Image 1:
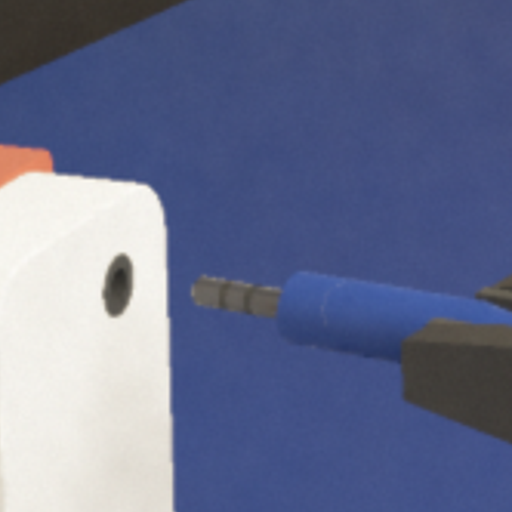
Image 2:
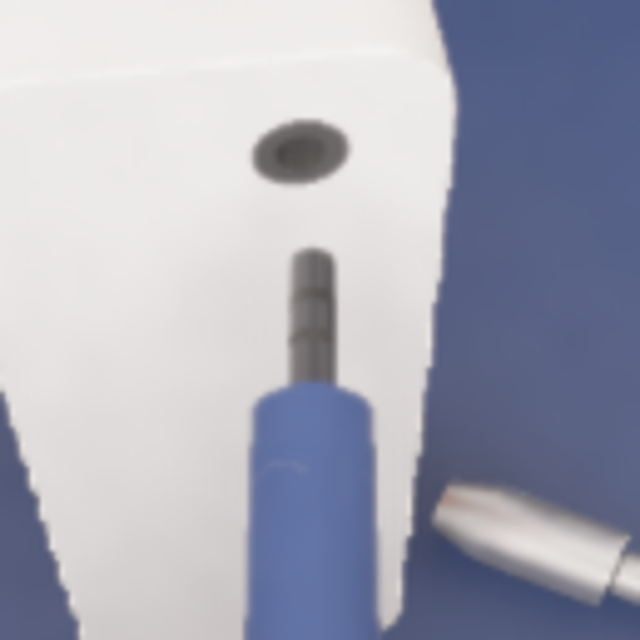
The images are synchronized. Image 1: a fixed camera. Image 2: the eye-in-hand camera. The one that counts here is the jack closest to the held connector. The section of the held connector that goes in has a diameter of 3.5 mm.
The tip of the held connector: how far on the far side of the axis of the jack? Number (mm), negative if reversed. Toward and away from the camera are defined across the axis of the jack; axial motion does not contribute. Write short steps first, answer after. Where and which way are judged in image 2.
Image 2: tip at (312, 256), jack at (300, 153)
Image 1: tip at (197, 290), jack at (118, 285)
Let g be the gap along the axis, d the offset away from image 2's camera, and s the offset to the right in image 2
s ≈ -0.4 mm
In image 2 it looks 7.7 mm out along the axis: 0.76 g + 0.65 d = 7.7
In image 1 it looks -0.7 mm across the axis (down is positive): 0.88 d - 0.48 s = -0.7
Solving: g = 11.0 mm, d = -1.0 mm
Final answer: -1.0
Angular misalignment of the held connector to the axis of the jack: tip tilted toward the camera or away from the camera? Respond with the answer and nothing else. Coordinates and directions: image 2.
Away
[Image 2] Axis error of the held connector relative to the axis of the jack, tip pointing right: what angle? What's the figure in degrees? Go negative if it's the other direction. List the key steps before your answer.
Tip at (312, 256)
20 mm back along its center line: (312, 492)
If it were straight, that would be at (352, 492)
The difference has a component of 38.7 px left
At about 15.18 px/mm, that's 38.7 / 15.18 = 2.5 mm
Its back end leans asin(2.5 / 20) = 7° that way, so its tip points right
Final answer: 7
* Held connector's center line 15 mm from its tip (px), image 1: (304, 308)
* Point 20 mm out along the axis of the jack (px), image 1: (267, 305)
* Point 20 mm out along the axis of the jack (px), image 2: (336, 363)
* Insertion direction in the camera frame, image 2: [-0.13, -0.66, 0.74]
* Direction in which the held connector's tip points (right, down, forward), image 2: [0.00, -0.65, 0.76]
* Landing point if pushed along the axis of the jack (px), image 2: (294, 145)
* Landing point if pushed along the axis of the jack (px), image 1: (116, 279)
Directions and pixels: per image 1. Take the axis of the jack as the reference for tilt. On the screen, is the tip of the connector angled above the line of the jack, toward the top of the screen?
Yes
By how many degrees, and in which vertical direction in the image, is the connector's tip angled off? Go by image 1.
2° up
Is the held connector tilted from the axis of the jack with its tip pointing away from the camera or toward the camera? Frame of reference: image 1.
Away
